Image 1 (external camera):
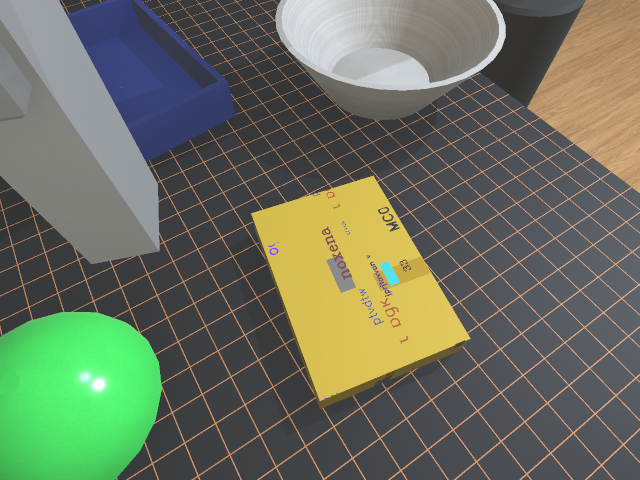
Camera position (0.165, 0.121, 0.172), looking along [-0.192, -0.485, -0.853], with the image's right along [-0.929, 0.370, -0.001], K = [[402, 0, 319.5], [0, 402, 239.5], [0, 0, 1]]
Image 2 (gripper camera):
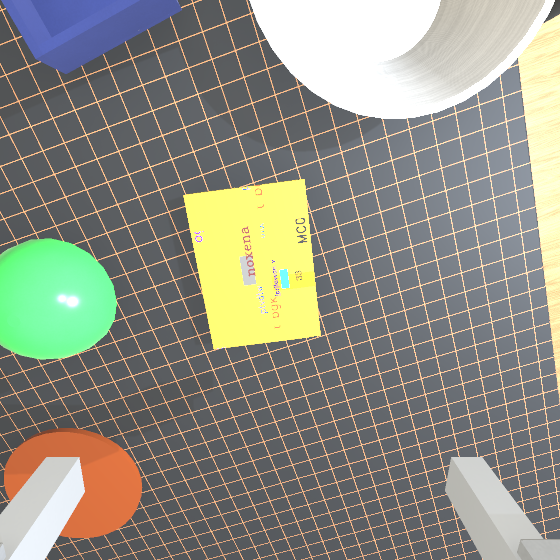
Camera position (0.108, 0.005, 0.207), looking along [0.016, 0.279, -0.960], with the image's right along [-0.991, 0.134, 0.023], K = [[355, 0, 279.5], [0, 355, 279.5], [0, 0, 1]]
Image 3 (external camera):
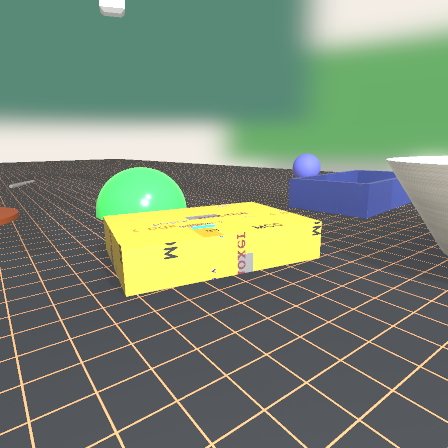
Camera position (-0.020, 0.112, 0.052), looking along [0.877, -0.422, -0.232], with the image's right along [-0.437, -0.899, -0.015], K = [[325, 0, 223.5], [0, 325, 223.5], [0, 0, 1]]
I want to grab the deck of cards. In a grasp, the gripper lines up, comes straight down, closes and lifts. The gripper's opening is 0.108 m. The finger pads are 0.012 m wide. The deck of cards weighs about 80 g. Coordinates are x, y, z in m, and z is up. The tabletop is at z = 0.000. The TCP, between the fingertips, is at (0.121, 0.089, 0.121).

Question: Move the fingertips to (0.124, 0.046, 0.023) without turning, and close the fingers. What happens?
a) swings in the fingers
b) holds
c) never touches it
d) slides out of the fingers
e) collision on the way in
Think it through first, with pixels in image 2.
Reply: Open fingertips: (150, 258) and (353, 261)
Their height above the table: 0.023 m
Way in: clear.
Between the pads: nothing. They close 0.005 m short of it.
Answer: c

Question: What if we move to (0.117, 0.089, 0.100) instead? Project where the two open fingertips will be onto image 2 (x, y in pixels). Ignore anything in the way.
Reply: (126, 421) and (429, 422)

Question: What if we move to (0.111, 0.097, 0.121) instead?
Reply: (124, 486) and (476, 486)

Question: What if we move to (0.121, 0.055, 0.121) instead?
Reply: (50, 370) and (444, 373)

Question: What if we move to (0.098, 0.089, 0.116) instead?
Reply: (166, 449) and (511, 449)
